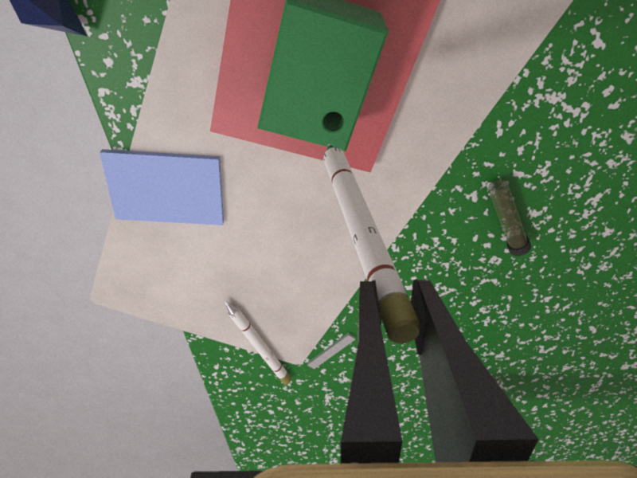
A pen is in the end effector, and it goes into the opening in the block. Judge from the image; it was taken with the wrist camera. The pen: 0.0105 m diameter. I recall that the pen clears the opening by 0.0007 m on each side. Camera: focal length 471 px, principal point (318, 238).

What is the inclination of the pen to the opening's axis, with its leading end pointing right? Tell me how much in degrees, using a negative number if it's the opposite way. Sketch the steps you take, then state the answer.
Leading end at (328, 144)
50 mm back along its center line: (349, 196)
If it were straight, that would be at (331, 198)
The difference has a component of 18.8 px right
At about 2.34 px/mm, that's 18.8 / 2.34 = 8.0 mm
Its tail end leans asin(8.0 / 50) = 9° that way, so its leading end points left
Final answer: -9

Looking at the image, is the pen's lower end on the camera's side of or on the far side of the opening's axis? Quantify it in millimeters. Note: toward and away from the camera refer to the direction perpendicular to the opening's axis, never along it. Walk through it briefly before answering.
Leading end at (328, 144), opening at (333, 122)
Gap along the axis ≈ 30.9 mm
Pushed straight in, it lands at (327, 120)
Its miss has a component of 2.6 px towards the camera
Scale that way ≈ 1.67 px/mm
Offset = 2.6 / 1.67 = 1.6 mm
Final answer: camera's side, 1.6 mm

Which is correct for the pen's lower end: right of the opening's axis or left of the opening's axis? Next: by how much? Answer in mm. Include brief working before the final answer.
Leading end at (328, 144), opening at (333, 122)
Gap along the axis ≈ 30.9 mm
Pushed straight in, it lands at (327, 120)
Its miss has a component of 5.4 px left
Scale that way ≈ 1.77 px/mm
Offset = 5.4 / 1.77 = 3.1 mm
Final answer: left, 3.1 mm

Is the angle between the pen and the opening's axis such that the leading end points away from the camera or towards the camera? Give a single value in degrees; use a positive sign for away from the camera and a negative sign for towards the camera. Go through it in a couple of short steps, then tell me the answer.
Leading end at (328, 144)
50 mm back along its center line: (349, 196)
If it were straight, that would be at (331, 198)
The difference has a component of 0.0 px away from the camera
At about 1.98 px/mm, that's 0.0 / 1.98 = 0.0 mm
Its tail end leans asin(0.0 / 50) = 0° that way
Final answer: 0

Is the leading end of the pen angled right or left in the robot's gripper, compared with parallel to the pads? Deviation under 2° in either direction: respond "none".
left

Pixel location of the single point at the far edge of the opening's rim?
(333, 132)

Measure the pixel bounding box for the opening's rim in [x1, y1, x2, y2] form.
[323, 112, 343, 131]

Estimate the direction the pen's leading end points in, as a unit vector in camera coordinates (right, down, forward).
[-0.16, -0.60, 0.79]

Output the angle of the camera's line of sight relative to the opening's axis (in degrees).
24°
